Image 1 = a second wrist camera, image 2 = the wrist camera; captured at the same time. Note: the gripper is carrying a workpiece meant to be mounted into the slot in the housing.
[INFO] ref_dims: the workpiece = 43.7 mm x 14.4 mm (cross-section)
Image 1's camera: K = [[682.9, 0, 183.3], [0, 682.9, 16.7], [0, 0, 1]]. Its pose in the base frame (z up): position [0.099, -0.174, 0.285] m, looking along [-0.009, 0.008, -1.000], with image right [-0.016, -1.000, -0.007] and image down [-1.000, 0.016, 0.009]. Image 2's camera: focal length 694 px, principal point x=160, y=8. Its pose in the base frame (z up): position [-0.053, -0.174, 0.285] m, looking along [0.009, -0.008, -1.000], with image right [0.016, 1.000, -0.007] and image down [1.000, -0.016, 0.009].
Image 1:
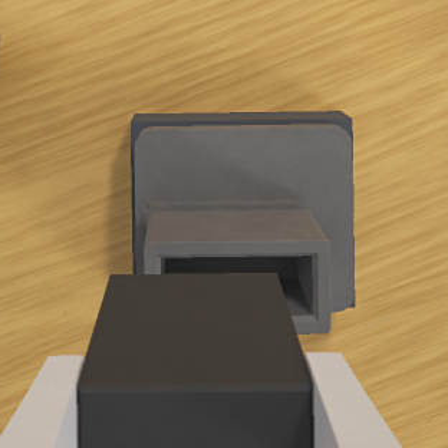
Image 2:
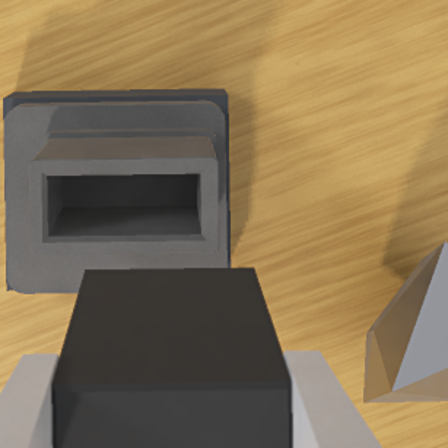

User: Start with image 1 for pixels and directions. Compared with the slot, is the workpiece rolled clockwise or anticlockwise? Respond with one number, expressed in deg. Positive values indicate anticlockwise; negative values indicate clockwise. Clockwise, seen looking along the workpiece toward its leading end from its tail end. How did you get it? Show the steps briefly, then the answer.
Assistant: Across its leading end, its midline runs from x=114, y=300 to x=272, y=298
Matched to the slot, that would run from x=114, y=300 to x=272, y=298
So it's rolled about 0°
Answer: 0

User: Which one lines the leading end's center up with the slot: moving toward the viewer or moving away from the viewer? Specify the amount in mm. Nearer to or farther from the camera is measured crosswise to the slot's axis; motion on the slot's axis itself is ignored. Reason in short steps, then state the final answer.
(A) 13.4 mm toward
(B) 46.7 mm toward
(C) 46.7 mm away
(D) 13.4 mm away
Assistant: Image 1: leading end at x=193, y=299, slot at x=237, y=288
Image 2: leading end at x=170, y=294, slot at x=124, y=206
Let g be the gap along the axis, d the offset away from image 1's camera, and s the offset to the right in image 1
s ≈ -12.9 mm
In image 1 it looks 0.8 mm out along the axis: 0.38 g + 0.92 d + 0.07 s = 0.8
In image 2 it looks 19.2 mm out along the axis: 0.29 g - 0.91 d + 0.29 s = 19.2
Solving: g = 37.0 mm, d = -13.4 mm
Answer: D
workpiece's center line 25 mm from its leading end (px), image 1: x=194, y=345
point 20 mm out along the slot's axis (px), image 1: x=242, y=316
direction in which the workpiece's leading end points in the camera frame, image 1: [0.01, -0.01, 1.00]
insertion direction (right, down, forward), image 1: [0.01, -0.01, 1.00]
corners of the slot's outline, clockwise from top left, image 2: x=46, y=176, x=200, y=174, x=201, y=236, x=47, y=238
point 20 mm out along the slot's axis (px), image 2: x=119, y=227
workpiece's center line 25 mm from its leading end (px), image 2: x=170, y=342
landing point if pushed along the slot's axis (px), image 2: x=169, y=245
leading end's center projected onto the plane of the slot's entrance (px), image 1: x=192, y=250

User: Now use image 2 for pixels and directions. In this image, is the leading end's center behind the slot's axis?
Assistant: yes

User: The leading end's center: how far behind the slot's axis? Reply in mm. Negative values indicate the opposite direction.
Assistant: 10.8

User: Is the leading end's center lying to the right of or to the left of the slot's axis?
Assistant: right

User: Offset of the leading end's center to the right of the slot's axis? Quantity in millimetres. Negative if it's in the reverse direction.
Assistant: 15.1
